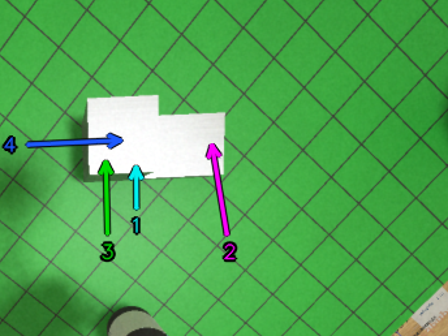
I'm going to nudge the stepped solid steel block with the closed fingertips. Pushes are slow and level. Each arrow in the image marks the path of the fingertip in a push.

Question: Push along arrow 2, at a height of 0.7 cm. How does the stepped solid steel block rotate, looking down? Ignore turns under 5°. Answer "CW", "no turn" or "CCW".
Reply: CCW
